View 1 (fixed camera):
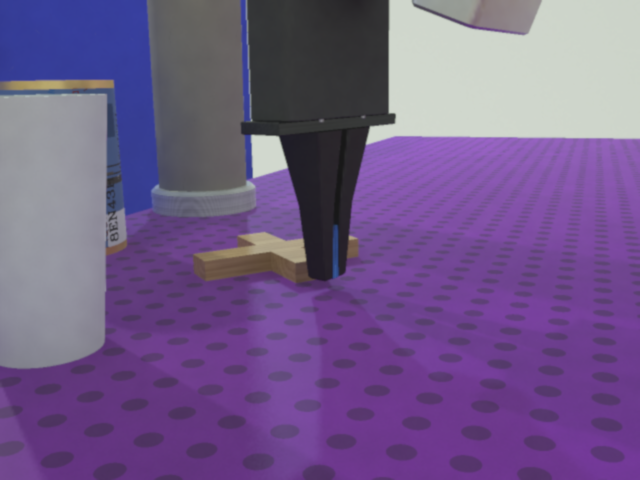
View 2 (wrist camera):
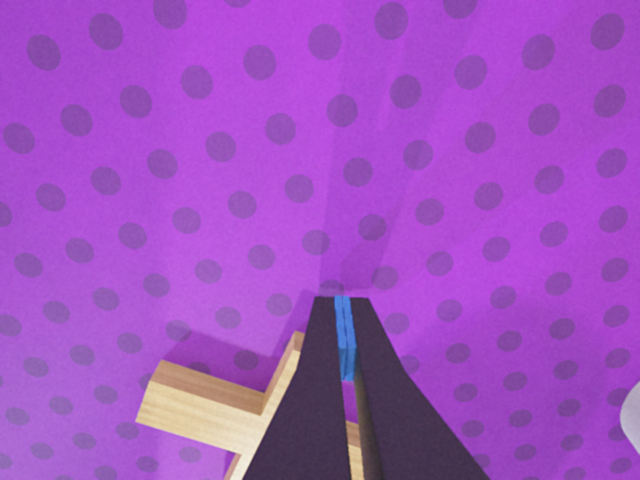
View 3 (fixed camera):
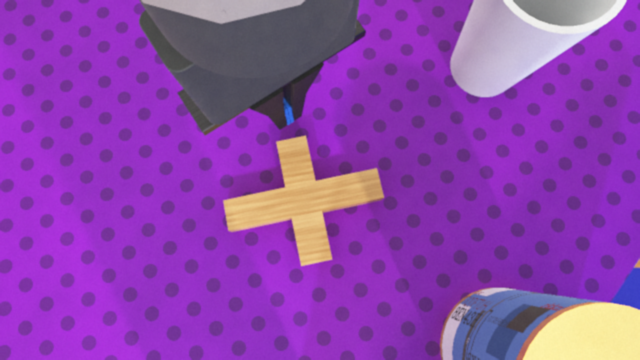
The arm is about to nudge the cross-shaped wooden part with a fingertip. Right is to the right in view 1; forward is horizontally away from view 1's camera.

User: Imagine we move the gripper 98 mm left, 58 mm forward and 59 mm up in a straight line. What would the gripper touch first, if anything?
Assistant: Nothing
